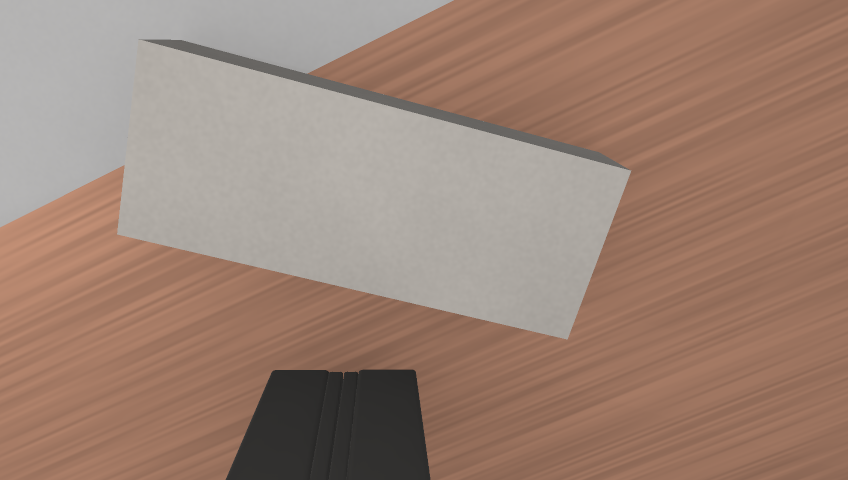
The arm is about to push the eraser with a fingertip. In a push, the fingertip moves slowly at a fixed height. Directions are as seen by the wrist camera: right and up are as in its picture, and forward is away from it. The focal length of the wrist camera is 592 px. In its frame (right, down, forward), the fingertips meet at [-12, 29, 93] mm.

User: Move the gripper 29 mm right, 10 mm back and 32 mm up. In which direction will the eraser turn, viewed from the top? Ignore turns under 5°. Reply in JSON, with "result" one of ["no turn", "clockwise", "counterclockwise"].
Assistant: {"result": "counterclockwise"}
